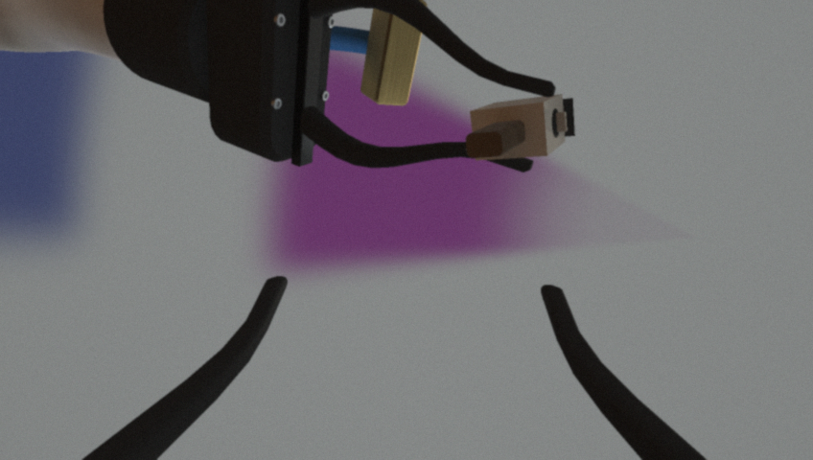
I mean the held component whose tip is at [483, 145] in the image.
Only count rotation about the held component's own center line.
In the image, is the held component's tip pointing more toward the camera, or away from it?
toward
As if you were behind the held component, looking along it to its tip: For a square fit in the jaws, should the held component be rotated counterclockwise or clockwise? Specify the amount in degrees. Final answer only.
counterclockwise, 21°
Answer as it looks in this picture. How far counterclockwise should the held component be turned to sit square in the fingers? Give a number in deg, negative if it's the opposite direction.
-21
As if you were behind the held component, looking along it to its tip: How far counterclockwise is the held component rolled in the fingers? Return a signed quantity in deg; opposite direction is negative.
-21
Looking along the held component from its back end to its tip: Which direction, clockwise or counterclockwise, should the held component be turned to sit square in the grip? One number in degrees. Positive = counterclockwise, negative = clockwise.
21
